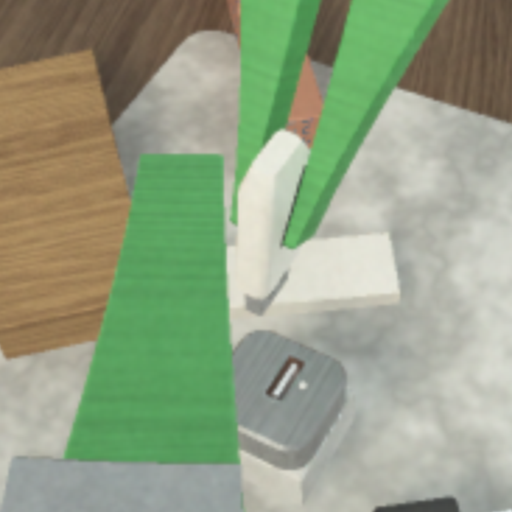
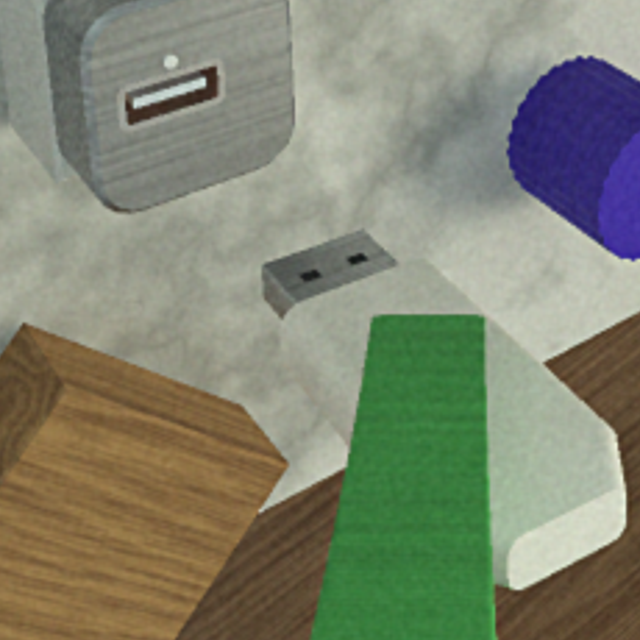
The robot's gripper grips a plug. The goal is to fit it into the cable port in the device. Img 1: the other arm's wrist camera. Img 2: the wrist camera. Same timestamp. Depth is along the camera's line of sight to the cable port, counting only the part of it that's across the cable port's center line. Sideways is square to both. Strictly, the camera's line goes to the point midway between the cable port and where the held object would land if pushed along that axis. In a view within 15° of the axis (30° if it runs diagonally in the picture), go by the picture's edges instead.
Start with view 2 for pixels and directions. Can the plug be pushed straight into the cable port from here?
Not yet. Swing the plug's tail end 5 deg to the far side, pivoting on its tip. Move the plug 2.9 mm toward the top of the picture and 3.1 mm to the near side. Then push it straight in.
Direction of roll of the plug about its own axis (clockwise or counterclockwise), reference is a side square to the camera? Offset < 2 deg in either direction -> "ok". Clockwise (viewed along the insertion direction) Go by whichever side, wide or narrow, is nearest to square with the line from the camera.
clockwise
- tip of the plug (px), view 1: (266, 293)
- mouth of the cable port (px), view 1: (285, 378)
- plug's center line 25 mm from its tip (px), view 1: (271, 233)
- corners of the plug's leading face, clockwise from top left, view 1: (271, 270), (288, 278), (261, 317), (243, 309)
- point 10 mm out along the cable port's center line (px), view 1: (284, 361)
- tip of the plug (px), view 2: (314, 263)
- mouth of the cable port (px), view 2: (172, 94)
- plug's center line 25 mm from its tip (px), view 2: (416, 373)
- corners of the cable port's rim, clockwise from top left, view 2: (124, 92), (216, 64), (219, 96), (127, 126)
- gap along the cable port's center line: 41.2 mm
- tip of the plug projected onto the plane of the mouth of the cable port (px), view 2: (170, 122)
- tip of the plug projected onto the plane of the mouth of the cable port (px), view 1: (273, 370)
